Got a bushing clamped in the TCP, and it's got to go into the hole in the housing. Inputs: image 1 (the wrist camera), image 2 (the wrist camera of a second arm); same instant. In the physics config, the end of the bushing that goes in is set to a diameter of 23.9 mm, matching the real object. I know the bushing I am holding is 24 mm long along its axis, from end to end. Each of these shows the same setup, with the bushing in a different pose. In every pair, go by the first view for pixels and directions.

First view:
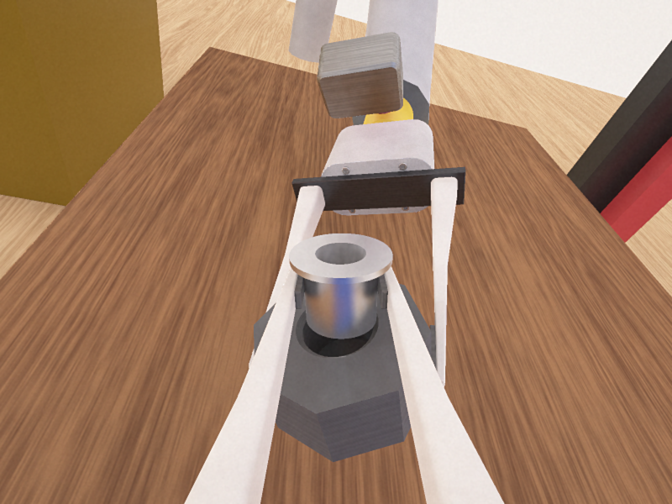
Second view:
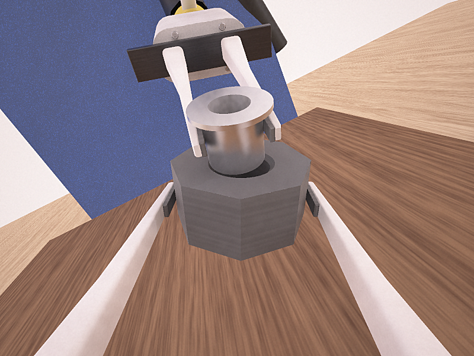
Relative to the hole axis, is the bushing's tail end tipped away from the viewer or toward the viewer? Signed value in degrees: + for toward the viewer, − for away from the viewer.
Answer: -9
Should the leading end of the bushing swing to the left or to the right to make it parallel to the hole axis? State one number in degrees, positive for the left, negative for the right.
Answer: -10
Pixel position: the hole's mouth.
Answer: (336, 323)
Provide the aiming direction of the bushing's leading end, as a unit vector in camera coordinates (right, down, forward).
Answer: [0.02, 0.90, 0.43]

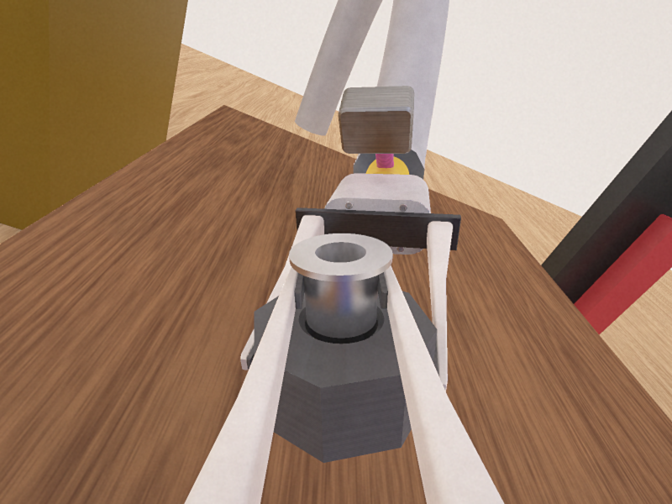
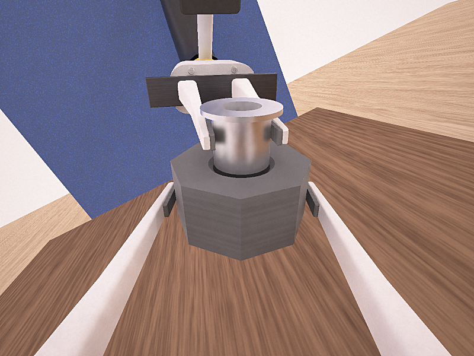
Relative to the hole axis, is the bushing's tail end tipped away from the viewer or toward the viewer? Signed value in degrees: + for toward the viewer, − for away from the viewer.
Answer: 0
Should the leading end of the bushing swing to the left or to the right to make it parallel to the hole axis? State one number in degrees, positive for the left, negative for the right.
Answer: 0
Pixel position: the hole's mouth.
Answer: (341, 316)
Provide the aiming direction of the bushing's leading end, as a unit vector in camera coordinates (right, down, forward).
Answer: [0.02, 0.91, 0.41]

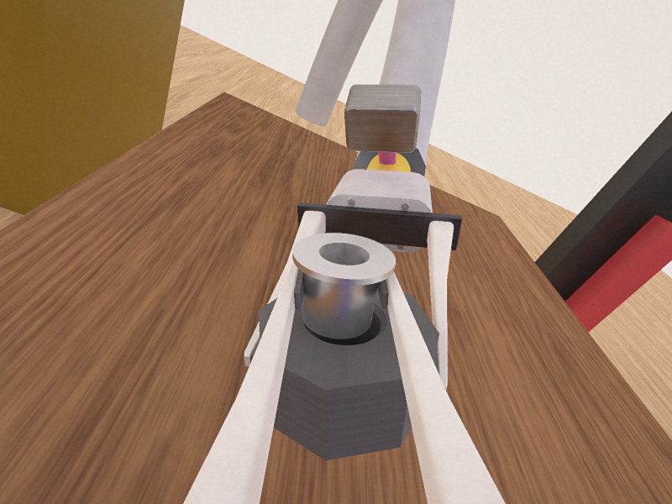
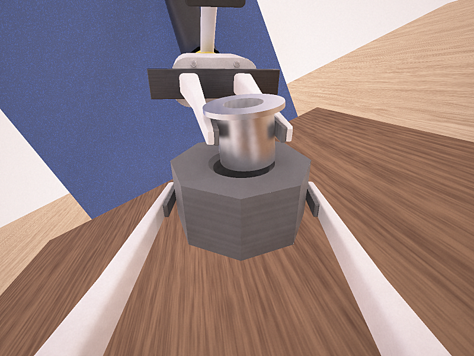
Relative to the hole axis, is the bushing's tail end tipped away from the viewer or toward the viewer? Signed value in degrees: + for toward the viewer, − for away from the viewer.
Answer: 0
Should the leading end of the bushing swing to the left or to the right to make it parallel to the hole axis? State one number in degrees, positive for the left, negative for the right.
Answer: -5
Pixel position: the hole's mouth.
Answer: (345, 317)
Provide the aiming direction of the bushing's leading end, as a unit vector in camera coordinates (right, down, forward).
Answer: [-0.10, 0.90, 0.43]

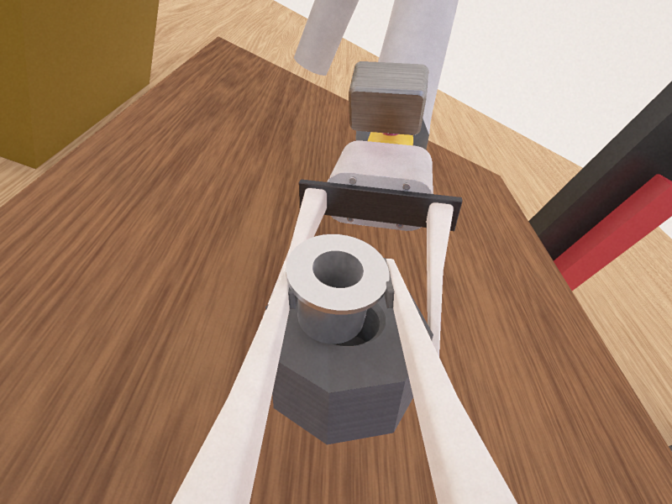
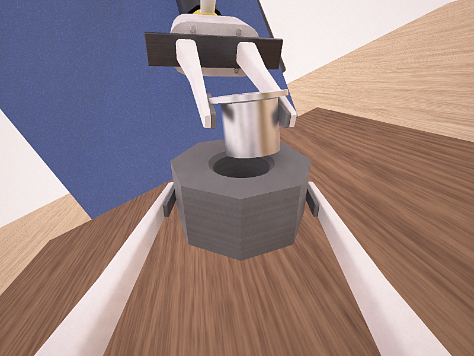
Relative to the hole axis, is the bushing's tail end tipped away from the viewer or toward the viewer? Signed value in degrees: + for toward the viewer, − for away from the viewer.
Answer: 10
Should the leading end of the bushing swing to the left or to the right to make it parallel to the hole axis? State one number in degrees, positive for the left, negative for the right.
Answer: -4
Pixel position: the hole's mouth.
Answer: (346, 316)
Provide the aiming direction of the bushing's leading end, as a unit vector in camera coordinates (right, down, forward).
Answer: [-0.10, 0.71, 0.69]

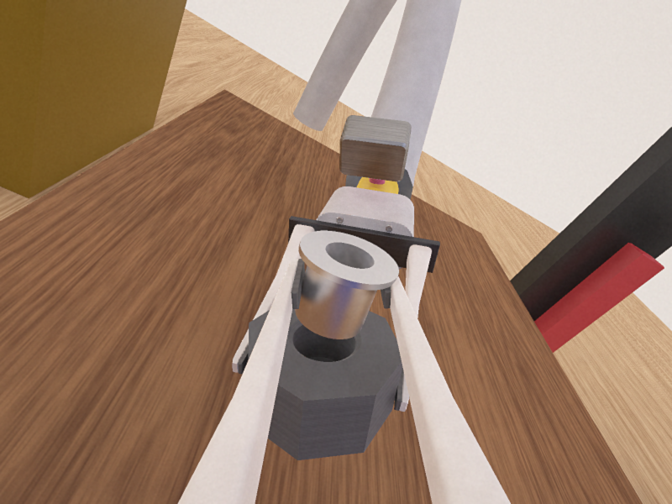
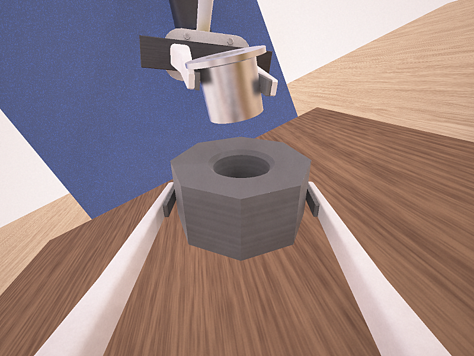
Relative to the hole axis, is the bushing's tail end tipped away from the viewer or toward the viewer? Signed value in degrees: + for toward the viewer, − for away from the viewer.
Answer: 0
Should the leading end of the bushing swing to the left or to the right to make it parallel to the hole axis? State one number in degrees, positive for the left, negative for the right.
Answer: -10
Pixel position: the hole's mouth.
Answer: (325, 335)
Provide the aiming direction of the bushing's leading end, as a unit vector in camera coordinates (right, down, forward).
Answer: [-0.28, 0.86, 0.43]

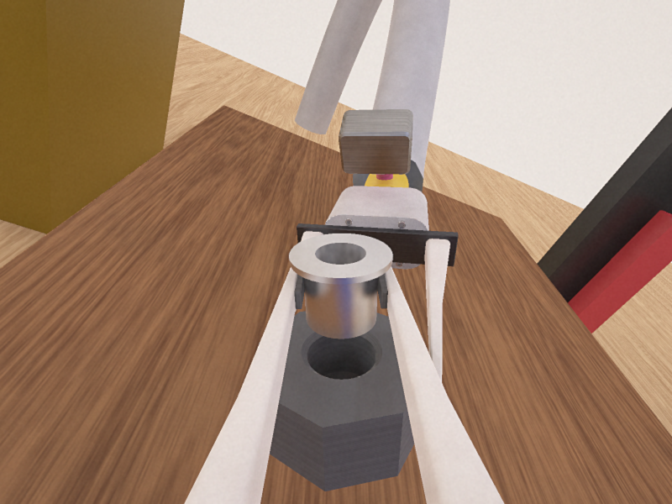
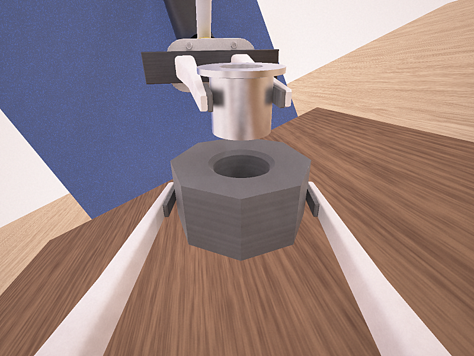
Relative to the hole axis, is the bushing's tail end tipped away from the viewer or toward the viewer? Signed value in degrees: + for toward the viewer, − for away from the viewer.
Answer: 0
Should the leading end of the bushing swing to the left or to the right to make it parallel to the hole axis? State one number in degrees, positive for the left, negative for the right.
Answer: 0
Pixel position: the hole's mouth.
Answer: (341, 349)
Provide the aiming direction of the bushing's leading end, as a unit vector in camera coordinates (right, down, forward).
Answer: [0.02, 0.90, 0.43]
